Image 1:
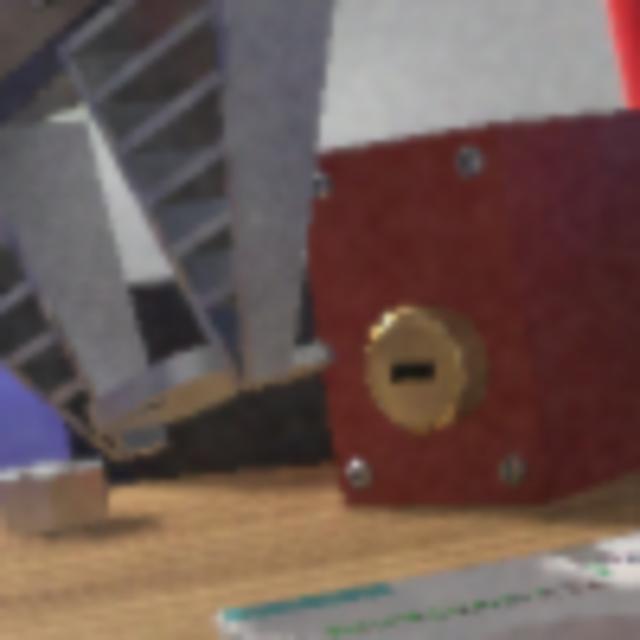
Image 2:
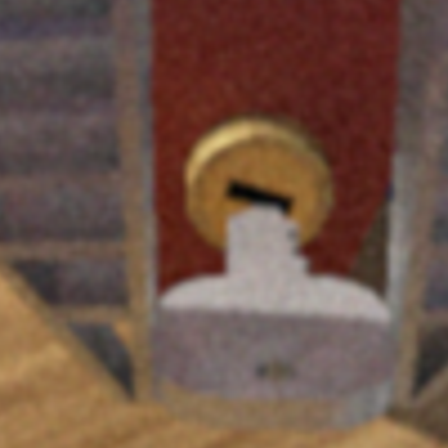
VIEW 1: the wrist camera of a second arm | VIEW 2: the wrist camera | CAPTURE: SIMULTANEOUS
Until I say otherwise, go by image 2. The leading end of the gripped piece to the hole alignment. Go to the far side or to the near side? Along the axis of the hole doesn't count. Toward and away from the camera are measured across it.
Far side
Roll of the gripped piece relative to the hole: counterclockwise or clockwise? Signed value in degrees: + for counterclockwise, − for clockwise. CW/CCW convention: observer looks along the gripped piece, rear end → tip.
+19.3
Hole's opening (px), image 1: (412, 371)
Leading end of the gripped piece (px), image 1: (327, 354)
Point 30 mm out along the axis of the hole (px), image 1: (282, 403)
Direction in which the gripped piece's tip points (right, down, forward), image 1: [0.58, -0.04, 0.81]
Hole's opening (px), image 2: (259, 197)
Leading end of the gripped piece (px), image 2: (265, 217)
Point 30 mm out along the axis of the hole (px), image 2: (265, 310)
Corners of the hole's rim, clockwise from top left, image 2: (230, 177), (296, 198), (287, 217), (222, 196)
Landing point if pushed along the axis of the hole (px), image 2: (262, 160)
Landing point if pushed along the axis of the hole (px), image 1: (400, 338)
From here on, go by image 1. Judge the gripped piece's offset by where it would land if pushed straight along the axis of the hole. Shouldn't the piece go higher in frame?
No
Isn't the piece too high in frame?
Yes
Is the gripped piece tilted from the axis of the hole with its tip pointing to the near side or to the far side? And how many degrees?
Near side, 0.1 deg
